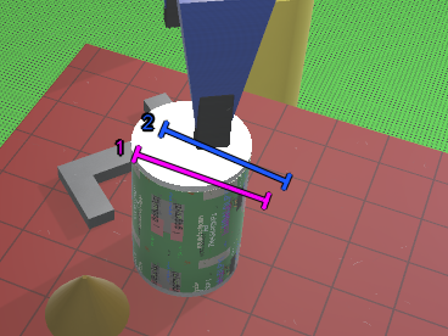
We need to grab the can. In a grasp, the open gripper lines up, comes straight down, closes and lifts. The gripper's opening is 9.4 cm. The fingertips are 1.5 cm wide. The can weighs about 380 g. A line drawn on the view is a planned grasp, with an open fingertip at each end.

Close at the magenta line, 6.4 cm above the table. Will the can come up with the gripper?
Yes
